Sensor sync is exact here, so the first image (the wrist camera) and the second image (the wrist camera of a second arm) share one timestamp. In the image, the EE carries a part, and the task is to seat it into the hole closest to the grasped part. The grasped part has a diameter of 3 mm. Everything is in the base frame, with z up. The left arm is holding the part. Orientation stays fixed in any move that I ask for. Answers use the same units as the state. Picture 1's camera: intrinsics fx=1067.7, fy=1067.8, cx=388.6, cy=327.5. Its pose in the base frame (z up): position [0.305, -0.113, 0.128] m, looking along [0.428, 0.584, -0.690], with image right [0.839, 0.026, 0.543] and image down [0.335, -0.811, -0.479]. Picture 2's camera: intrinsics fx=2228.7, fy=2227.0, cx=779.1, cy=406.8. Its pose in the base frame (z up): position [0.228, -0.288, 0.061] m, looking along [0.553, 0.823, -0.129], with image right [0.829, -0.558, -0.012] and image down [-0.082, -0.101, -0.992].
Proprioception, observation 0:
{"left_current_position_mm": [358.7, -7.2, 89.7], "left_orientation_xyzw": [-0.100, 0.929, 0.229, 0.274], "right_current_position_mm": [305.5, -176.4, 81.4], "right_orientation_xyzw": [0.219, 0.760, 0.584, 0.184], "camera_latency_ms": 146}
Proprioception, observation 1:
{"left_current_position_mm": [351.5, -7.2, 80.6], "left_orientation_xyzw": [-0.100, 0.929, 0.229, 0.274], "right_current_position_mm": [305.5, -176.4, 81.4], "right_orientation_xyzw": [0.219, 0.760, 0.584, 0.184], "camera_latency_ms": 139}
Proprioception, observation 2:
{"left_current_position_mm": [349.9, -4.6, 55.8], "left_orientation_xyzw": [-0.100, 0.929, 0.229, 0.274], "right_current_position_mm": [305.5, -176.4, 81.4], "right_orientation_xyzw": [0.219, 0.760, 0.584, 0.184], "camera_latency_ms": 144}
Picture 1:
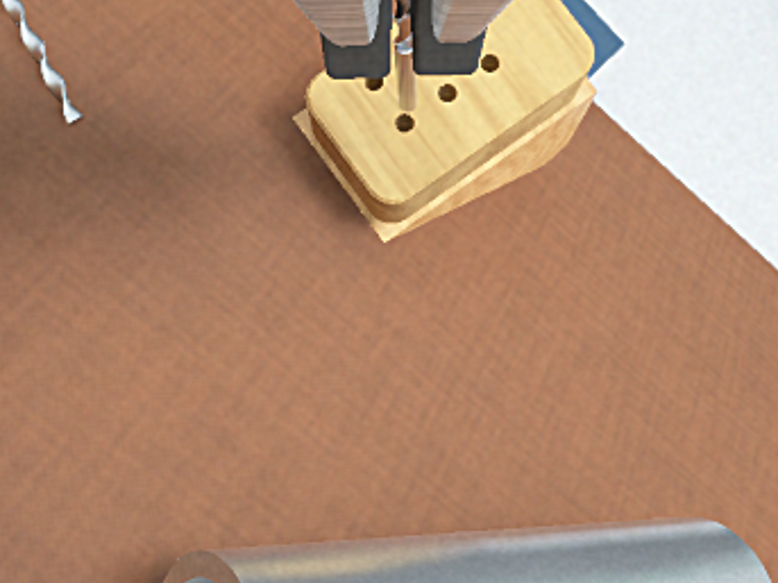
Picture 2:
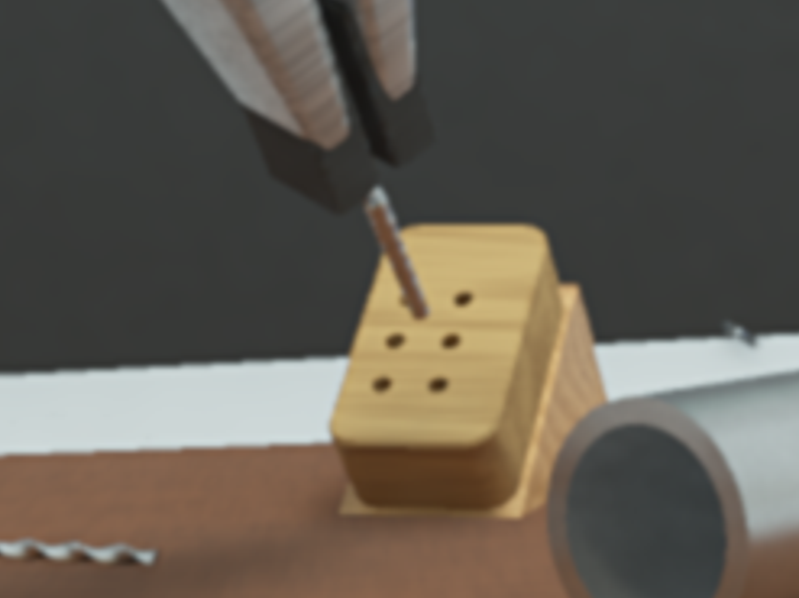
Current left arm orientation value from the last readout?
[-0.100, 0.929, 0.229, 0.274]

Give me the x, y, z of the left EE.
[349.9, -4.6, 55.8]

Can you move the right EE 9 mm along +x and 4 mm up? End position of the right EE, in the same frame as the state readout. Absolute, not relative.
[314.5, -176.4, 85.4]

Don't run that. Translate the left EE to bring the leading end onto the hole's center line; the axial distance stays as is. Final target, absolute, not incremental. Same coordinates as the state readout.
[349.1, -2.5, 56.6]
